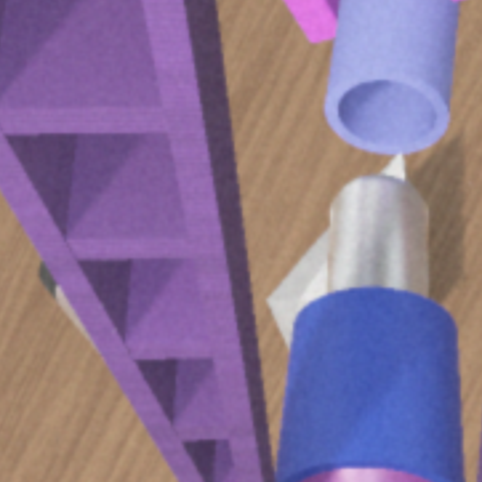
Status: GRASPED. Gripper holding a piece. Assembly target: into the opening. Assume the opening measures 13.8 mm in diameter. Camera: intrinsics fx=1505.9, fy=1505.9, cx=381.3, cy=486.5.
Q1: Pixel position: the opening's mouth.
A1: [386, 114]
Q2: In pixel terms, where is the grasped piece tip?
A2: [380, 200]
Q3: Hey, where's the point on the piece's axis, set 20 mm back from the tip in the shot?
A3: [375, 323]
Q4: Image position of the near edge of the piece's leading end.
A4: [383, 174]
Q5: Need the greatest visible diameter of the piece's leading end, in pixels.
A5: 82
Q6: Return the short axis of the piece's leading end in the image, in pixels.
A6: 50
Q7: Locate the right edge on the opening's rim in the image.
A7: [435, 120]
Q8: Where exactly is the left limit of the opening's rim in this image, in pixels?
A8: [337, 108]
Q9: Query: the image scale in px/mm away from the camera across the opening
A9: 4.8
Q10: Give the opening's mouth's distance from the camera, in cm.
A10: 21.5 cm
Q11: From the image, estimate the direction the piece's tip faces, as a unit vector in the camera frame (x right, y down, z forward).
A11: [0.03, -0.90, 0.44]
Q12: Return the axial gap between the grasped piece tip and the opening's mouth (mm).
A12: 11
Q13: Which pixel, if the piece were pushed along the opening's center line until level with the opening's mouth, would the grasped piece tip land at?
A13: [387, 136]
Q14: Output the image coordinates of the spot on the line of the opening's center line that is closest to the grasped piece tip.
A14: [379, 179]
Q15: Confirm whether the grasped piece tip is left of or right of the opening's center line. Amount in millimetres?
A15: 0 mm
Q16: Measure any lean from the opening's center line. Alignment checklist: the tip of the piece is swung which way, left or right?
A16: left
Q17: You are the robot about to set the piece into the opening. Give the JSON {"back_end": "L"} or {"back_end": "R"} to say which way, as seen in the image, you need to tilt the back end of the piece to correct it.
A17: {"back_end": "L"}
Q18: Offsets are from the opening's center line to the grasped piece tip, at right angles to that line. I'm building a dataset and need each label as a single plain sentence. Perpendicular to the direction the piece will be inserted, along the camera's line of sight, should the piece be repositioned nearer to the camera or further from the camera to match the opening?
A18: It should be repositioned nearer to the camera.
